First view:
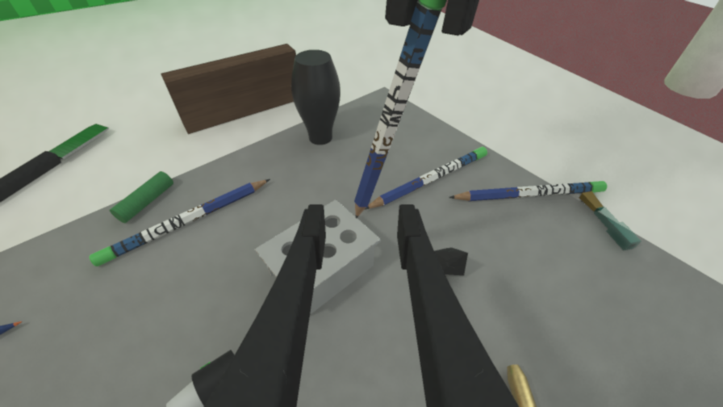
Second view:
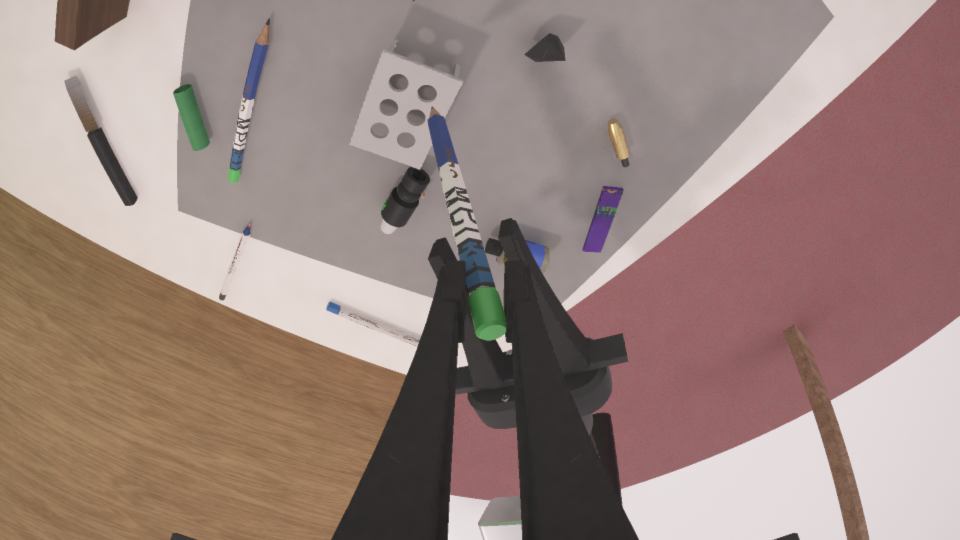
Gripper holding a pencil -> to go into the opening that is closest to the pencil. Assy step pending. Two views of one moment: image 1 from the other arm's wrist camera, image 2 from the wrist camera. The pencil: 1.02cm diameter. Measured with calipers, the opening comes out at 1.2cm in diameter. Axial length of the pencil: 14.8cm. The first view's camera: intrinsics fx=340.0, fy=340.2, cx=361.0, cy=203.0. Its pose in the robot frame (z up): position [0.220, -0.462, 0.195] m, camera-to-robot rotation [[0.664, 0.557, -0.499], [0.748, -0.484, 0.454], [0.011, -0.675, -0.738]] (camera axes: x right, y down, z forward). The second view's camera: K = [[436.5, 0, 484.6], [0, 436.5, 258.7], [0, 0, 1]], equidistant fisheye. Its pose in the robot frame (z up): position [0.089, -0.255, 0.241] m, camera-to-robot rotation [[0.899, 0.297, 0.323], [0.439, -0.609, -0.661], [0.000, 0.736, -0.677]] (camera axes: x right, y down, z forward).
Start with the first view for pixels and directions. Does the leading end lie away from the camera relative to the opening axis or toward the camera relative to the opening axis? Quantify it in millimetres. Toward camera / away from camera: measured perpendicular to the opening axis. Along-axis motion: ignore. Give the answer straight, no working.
toward, 0.8 mm

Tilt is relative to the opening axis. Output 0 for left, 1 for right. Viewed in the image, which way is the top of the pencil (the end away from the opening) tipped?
1

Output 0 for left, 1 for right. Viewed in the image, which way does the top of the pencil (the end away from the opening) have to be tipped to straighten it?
0

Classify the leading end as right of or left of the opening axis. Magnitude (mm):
right, 5.6 mm

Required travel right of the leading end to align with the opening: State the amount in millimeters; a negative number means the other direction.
-5.6

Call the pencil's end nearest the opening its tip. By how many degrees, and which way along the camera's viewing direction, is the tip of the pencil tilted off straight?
5° away from the camera

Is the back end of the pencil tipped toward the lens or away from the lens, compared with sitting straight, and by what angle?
Toward the lens, 5°
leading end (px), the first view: x=356, y=217
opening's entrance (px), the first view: x=348, y=236
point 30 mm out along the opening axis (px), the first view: x=347, y=207
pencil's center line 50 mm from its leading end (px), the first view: x=374, y=165
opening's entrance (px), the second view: x=426, y=93
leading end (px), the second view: x=432, y=107
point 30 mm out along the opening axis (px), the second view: x=420, y=117
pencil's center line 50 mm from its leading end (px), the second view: x=445, y=155
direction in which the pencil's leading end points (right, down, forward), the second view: [-0.21, -0.72, 0.66]
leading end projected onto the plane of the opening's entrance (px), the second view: x=435, y=91
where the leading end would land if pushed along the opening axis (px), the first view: x=356, y=237

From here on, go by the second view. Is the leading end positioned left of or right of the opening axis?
right

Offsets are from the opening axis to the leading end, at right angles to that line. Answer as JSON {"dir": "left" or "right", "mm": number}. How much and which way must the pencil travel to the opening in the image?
{"dir": "left", "mm": 4.8}

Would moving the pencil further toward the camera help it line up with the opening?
No

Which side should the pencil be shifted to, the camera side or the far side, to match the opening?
The far side, 3.0 mm.
